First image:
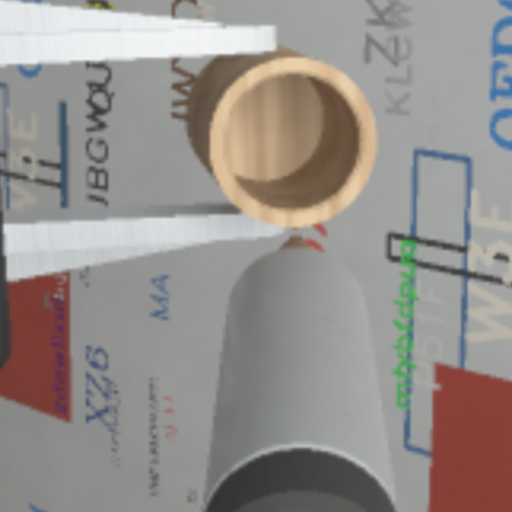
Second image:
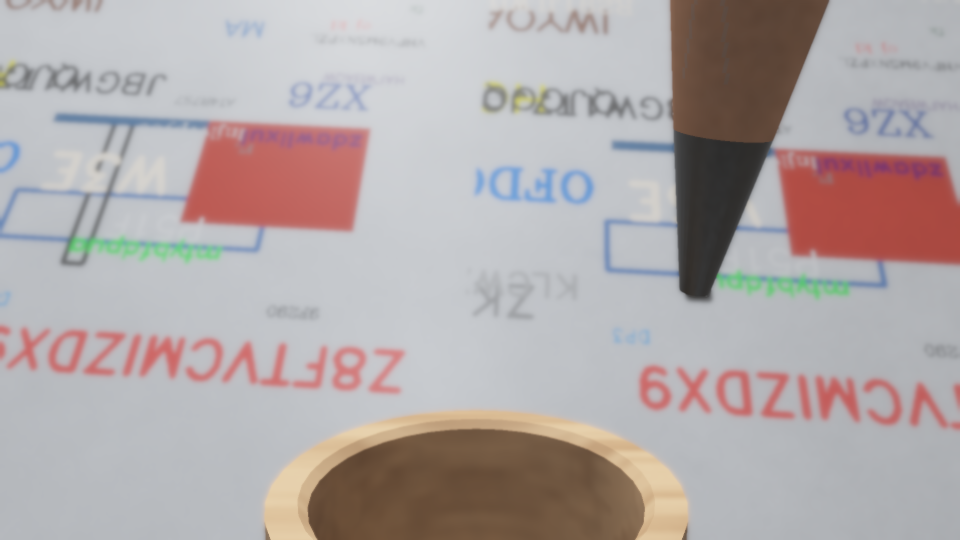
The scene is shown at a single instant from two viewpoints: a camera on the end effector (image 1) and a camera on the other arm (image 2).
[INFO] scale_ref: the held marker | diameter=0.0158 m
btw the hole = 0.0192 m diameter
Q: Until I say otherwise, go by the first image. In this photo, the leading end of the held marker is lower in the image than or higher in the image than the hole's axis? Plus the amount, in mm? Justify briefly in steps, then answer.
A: Leading end at x=295, y=240, hole at x=293, y=143
Gap along the axis ≈ 12.0 mm
Pushed straight in, it lands at x=281, y=224
Its miss has a component of 81.4 px down in the image
Scale that way ≈ 7.09 px/mm
Offset = 81.4 / 7.09 = 11.5 mm
Answer: Lower, 11.5 mm

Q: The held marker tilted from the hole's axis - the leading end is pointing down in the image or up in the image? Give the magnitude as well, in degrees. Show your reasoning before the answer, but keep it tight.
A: Leading end at x=295, y=240
50 mm back along its center line: x=297, y=364
If it were straight, that would be at x=374, y=328
The difference has a component of 34.6 px down in the image
At about 9.41 px/mm, that's 34.6 / 9.41 = 3.7 mm
Its tail end leans asin(3.7 / 50) = 4° that way, so its leading end points up in the image
Answer: Up, 4°

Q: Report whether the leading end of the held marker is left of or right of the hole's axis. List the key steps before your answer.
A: Leading end at x=295, y=240, hole at x=293, y=143
Gap along the axis ≈ 12.0 mm
Pushed straight in, it lands at x=281, y=224
Its miss has a component of 11.9 px left
Scale that way ≈ 7.04 px/mm
Offset = 11.9 / 7.04 = 1.7 mm
Answer: Left

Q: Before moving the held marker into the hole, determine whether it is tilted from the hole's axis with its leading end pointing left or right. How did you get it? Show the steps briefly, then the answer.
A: Leading end at x=295, y=240
50 mm back along its center line: x=297, y=364
If it were straight, that would be at x=374, y=328
The difference has a component of 75.8 px left
At about 9.53 px/mm, that's 75.8 / 9.53 = 8.0 mm
Its tail end leans asin(8.0 / 50) = 9° that way, so its leading end points right
Answer: Right
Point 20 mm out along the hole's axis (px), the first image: x=319, y=162
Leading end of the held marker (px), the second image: x=694, y=291
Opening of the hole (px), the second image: x=476, y=485
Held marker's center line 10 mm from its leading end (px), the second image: x=729, y=96
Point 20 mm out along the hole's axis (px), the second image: x=476, y=135
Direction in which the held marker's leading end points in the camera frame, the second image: [-0.07, 0.94, 0.34]
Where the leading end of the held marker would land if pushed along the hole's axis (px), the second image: x=682, y=503
